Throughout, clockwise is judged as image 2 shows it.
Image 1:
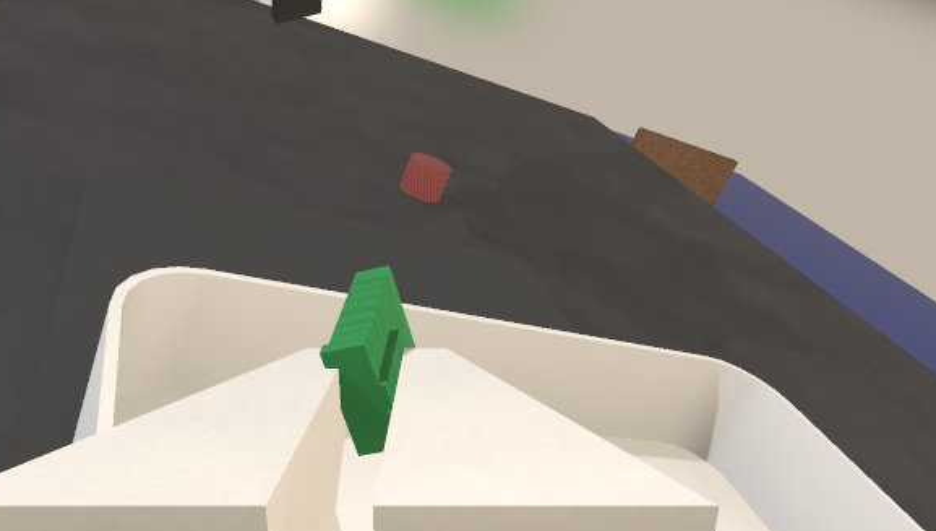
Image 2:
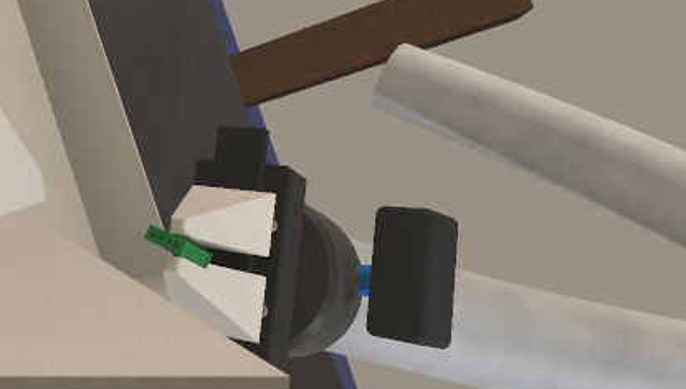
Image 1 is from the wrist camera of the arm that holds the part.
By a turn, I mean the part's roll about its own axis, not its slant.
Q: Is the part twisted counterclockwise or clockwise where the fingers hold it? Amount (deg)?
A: clockwise, 15 degrees
